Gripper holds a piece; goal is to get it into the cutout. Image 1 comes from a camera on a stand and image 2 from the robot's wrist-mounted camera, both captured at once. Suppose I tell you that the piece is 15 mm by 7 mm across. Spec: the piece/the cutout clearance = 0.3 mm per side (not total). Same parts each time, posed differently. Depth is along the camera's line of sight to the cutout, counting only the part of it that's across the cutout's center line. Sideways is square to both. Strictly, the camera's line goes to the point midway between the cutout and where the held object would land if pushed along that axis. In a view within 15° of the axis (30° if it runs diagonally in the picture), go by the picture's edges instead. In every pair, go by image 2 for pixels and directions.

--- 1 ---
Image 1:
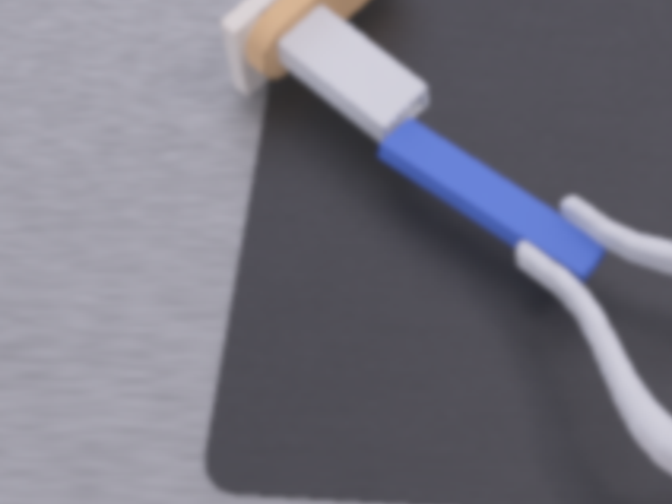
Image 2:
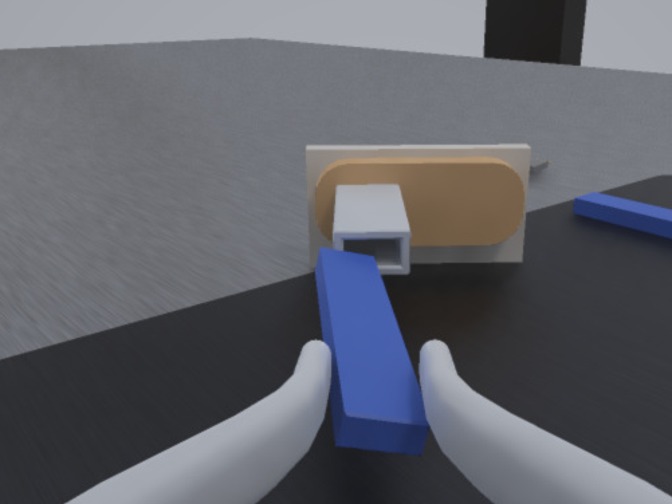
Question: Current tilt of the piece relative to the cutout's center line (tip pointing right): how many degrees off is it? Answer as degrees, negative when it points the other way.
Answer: -5

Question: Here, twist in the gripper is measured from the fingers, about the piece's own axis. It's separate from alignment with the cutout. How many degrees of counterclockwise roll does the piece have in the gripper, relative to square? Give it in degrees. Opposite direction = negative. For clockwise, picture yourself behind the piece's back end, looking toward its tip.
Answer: -13

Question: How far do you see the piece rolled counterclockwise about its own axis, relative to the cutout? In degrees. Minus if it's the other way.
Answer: -13

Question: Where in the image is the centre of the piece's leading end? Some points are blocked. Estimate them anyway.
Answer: (344, 262)

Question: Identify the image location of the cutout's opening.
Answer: (372, 253)

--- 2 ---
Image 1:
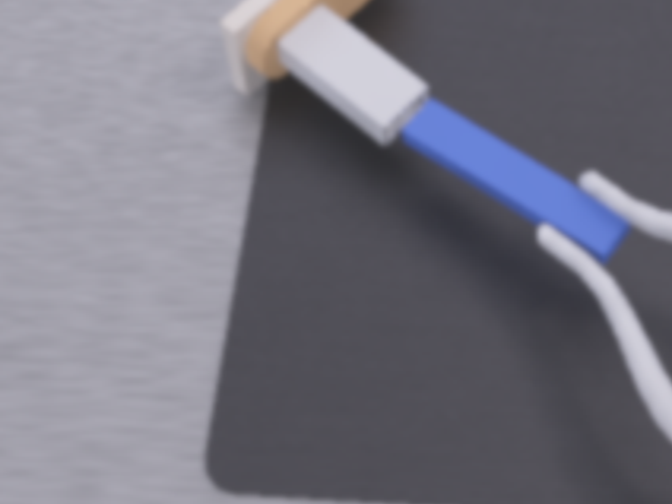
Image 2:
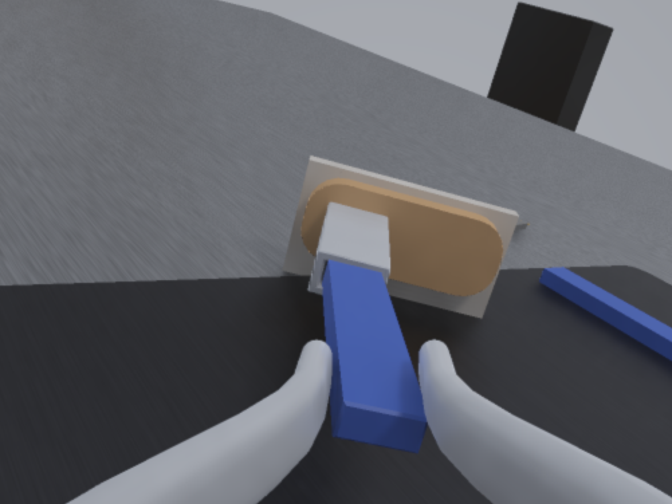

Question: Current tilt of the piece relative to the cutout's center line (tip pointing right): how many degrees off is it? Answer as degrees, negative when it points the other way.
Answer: -5

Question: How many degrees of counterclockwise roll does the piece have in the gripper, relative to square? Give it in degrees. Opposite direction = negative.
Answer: -16

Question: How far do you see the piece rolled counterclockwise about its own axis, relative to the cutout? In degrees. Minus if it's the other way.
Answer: -1

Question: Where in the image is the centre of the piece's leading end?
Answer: (351, 277)

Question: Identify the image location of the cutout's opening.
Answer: (349, 280)

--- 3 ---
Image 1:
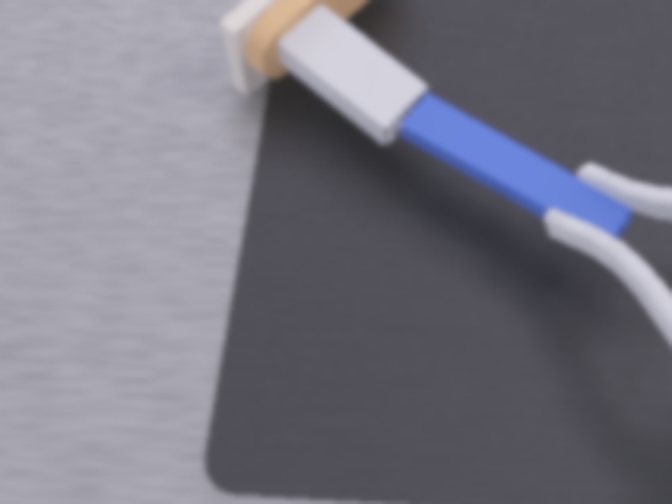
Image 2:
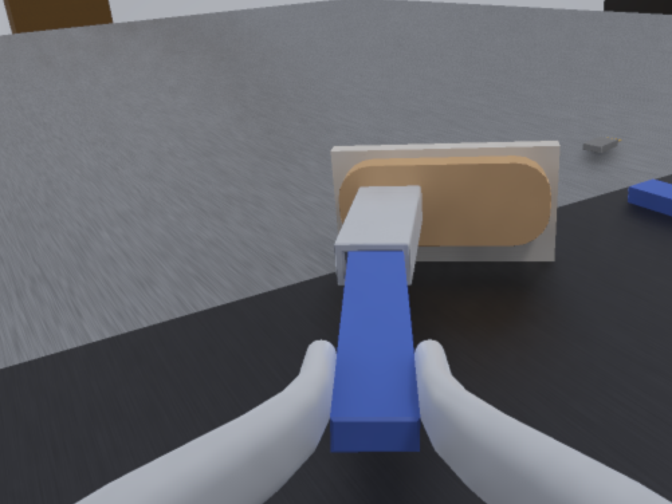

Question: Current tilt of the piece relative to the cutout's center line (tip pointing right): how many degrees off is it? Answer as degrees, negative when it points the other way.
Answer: -6

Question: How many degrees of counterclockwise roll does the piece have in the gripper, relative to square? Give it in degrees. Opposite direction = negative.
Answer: 0

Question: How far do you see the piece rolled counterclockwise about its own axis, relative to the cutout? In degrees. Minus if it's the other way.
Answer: -3

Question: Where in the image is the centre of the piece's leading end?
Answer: (376, 262)

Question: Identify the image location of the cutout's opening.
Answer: (372, 265)

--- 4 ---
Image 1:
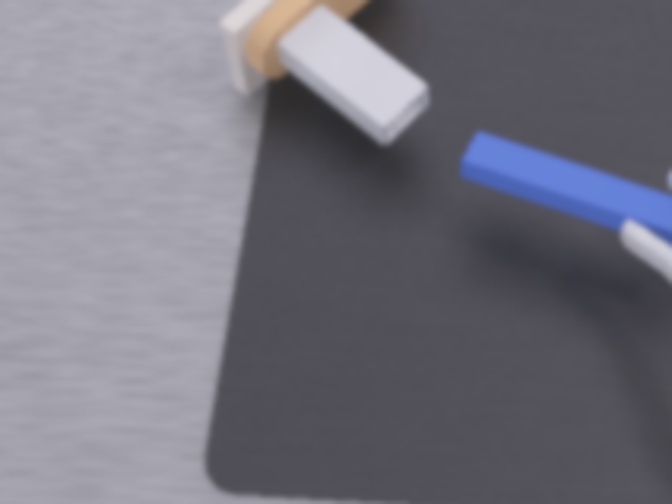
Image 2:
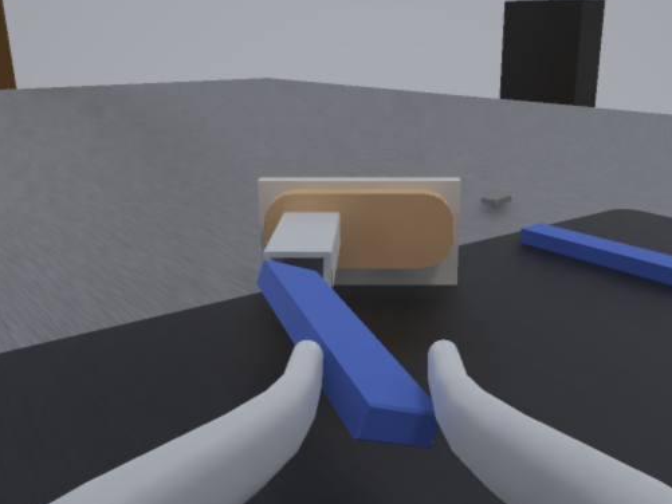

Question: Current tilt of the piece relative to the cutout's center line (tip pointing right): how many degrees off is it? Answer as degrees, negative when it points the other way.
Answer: -19

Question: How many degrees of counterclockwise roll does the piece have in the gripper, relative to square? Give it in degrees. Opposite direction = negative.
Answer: -20

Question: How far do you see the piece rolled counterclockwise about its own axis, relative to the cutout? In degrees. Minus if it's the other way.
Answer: -20

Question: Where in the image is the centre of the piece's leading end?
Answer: (286, 276)

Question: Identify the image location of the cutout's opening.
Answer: (298, 271)
